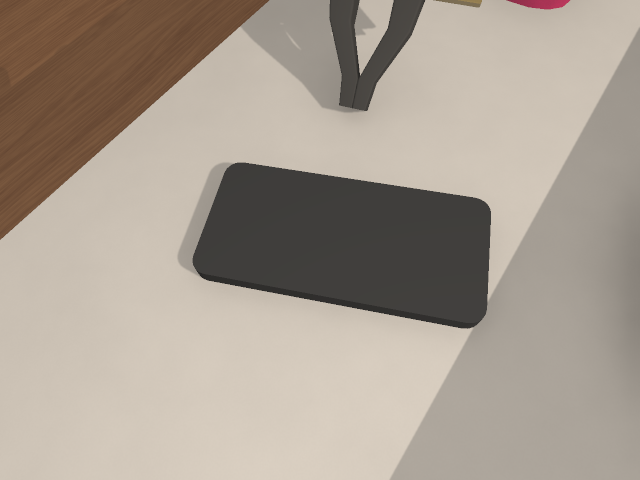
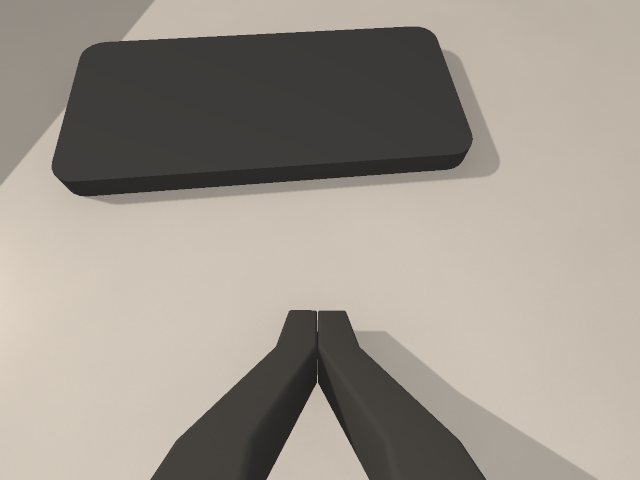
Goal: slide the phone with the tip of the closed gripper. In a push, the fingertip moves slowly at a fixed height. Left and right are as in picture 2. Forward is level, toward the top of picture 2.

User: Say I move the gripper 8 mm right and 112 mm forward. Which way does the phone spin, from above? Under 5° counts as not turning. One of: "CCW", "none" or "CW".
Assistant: CCW

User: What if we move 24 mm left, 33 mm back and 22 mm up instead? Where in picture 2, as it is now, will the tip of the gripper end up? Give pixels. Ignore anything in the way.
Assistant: (194, 469)

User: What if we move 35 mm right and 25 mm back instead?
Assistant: (453, 423)

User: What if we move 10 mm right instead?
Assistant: (350, 328)
